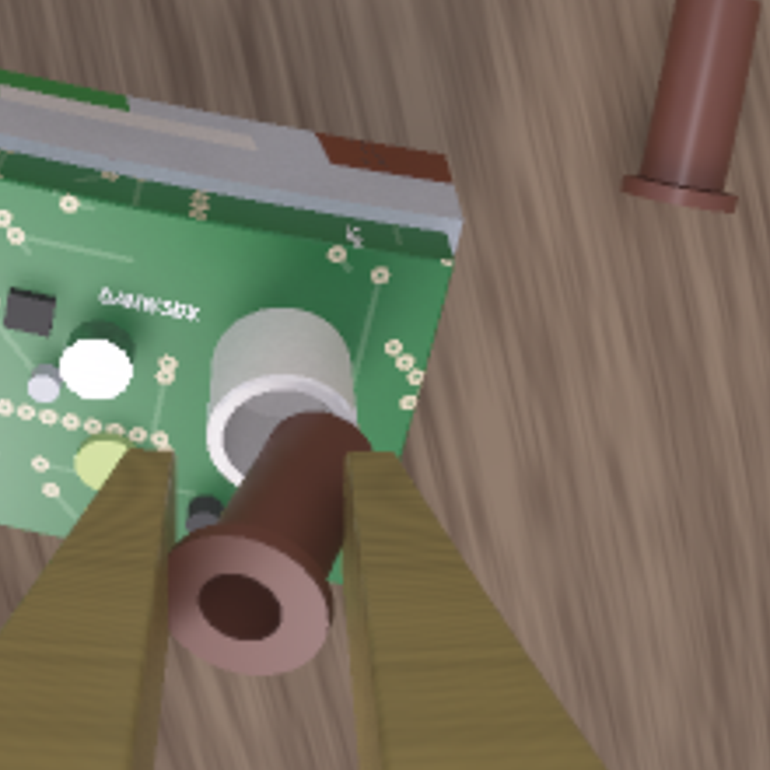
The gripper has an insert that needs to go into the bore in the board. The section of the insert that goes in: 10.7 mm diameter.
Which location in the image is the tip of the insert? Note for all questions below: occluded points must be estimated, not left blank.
(320, 458)
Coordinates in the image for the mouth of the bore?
(282, 439)
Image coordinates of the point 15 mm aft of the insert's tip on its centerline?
(276, 540)
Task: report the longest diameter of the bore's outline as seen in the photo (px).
121 px
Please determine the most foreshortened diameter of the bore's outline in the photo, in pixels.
97 px
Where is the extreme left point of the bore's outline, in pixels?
(222, 441)
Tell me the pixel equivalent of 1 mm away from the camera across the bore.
8.4
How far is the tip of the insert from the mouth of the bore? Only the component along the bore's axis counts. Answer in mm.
3.1 mm
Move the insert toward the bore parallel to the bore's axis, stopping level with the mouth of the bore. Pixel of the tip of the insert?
(319, 442)
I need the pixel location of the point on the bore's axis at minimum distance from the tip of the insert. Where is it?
(283, 456)
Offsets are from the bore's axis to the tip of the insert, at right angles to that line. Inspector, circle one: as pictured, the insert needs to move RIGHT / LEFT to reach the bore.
Left
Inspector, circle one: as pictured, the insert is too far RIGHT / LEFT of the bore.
Right
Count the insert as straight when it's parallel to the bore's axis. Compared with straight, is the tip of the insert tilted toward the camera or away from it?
The tip is tilted 3.1° away from the camera.
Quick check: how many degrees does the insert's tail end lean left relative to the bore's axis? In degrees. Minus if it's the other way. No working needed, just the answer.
16.3
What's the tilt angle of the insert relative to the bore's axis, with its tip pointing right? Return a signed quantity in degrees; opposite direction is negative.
16.3
